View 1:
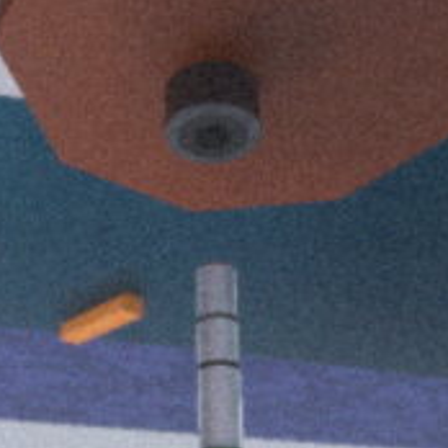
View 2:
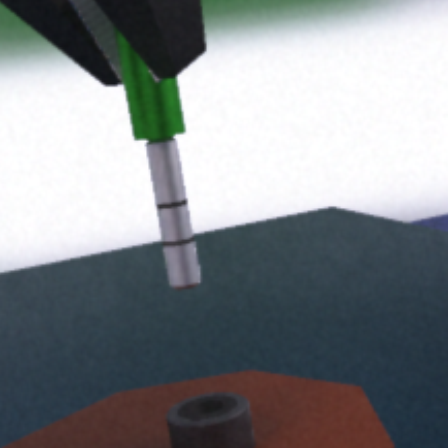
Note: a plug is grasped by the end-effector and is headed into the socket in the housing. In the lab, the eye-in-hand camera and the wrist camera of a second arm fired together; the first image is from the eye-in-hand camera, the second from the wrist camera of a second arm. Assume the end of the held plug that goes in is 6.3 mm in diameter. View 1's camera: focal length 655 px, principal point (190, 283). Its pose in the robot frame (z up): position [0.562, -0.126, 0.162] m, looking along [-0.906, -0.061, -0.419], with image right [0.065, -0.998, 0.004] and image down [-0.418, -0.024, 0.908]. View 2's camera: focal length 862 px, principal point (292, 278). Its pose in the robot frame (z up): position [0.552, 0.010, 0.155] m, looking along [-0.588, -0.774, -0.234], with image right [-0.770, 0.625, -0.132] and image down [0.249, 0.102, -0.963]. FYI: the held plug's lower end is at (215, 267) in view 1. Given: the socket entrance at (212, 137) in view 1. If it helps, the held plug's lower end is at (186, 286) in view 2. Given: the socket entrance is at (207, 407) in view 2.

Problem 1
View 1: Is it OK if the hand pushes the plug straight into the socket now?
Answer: Yes. It's lined up and straight, so guide it straight in.

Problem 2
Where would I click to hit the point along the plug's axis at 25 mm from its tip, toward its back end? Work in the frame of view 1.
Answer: (220, 422)

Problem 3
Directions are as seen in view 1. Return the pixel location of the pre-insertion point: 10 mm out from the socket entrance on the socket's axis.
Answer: (213, 184)

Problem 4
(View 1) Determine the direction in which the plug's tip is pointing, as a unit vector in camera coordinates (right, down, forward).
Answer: [-0.01, -0.91, 0.42]

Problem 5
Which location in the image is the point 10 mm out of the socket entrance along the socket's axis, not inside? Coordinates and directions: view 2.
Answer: (199, 362)

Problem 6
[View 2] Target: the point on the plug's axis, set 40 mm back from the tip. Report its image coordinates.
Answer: (151, 84)

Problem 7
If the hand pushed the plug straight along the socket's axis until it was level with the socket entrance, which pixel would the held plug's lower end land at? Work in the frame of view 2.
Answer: (206, 407)

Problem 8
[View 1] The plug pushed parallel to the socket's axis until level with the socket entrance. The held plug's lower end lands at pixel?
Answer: (212, 136)
